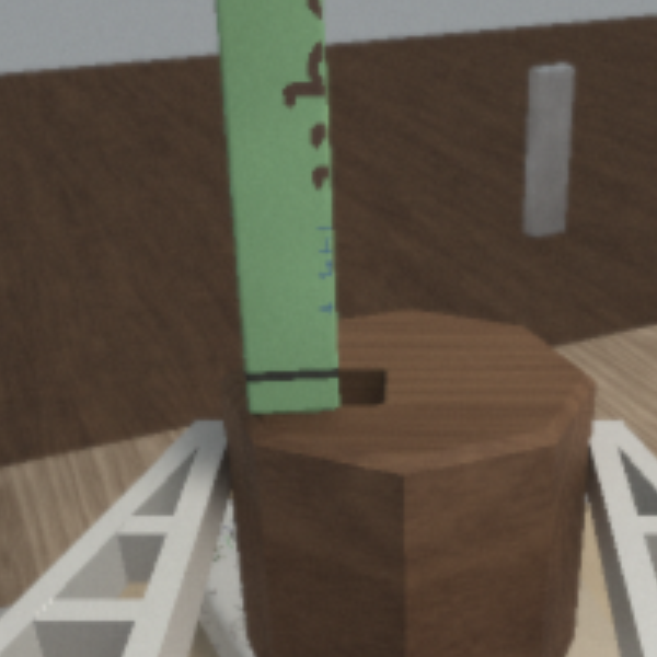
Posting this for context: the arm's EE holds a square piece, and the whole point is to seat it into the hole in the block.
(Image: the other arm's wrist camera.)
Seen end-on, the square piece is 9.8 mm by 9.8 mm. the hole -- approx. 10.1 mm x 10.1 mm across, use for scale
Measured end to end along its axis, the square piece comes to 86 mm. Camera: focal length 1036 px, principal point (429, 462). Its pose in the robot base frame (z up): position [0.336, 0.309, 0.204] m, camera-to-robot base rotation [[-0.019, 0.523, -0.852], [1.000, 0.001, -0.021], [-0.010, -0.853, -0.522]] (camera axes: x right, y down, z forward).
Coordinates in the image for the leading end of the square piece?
(293, 397)
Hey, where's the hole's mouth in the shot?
(341, 385)
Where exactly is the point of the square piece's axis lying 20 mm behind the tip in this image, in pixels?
(282, 219)
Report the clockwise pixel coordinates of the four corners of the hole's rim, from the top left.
(303, 367), (386, 367), (383, 403), (293, 403)
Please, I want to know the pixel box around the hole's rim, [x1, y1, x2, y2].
[293, 367, 386, 403]
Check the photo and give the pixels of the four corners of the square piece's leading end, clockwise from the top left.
(254, 385), (330, 381), (335, 410), (253, 414)
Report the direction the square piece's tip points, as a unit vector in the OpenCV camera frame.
[0.00, 0.90, 0.43]
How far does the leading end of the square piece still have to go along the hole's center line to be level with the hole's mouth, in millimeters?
1 mm
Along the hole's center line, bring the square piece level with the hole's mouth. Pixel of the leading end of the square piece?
(293, 402)
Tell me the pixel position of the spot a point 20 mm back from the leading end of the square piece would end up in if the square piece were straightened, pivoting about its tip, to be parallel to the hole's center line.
(281, 221)
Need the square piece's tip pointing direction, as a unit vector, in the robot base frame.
[0.10, -0.01, -0.99]
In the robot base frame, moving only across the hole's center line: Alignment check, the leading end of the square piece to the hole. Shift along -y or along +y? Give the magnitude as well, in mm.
5 mm +y
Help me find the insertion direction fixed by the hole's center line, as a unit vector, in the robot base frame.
[0.05, -0.01, -1.00]
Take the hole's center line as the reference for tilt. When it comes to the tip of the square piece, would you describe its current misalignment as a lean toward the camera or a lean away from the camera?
Toward
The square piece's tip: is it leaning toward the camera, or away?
toward
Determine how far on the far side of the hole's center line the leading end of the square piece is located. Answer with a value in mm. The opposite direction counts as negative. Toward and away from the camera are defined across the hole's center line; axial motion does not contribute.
-4
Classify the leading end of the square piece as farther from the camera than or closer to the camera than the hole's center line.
closer
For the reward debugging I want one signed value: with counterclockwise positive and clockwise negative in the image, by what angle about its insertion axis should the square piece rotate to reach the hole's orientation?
-8°
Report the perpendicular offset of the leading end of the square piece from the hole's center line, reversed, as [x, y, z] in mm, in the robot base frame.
[-4.7, 4.9, -0.3]
